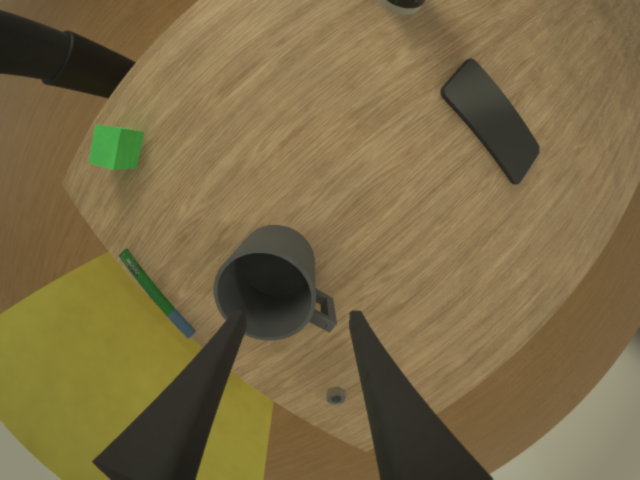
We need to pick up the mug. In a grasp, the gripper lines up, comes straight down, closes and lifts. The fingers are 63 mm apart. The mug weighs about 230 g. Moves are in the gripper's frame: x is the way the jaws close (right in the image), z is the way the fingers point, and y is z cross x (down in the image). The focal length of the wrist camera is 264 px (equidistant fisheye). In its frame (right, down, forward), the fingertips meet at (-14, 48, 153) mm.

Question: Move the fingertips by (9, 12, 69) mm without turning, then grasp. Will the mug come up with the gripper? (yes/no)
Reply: yes

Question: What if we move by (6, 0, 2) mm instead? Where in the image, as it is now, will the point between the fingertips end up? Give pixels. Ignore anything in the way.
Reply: (307, 318)

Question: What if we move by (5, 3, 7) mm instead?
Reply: (306, 317)
